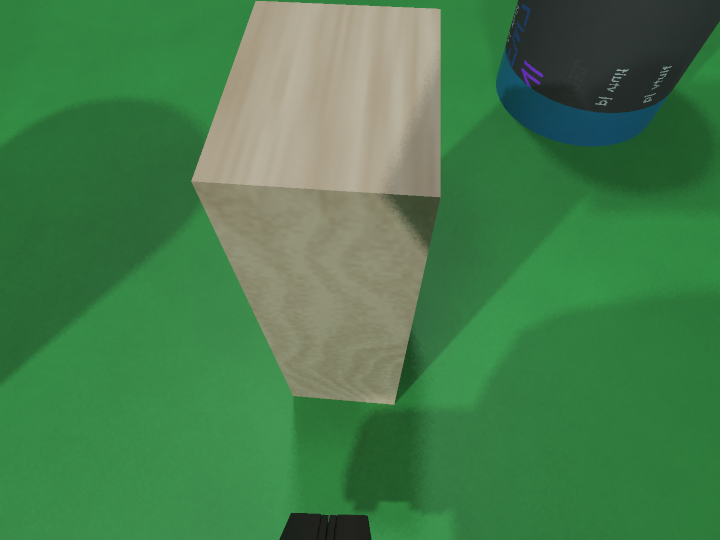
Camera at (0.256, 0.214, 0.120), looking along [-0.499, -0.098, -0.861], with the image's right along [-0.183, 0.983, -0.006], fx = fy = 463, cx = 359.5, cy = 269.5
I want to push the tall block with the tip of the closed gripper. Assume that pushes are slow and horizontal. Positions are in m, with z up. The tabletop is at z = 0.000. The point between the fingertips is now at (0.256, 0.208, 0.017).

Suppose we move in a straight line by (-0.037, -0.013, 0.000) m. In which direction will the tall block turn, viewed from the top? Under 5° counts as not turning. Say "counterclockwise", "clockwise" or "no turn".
clockwise

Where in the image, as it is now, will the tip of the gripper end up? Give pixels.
(308, 349)

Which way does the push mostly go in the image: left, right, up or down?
up

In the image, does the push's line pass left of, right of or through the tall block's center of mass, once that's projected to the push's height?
Left of it

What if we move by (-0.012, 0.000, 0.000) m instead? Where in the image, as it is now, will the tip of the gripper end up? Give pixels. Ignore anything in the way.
(341, 470)

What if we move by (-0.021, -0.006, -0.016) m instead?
(326, 437)
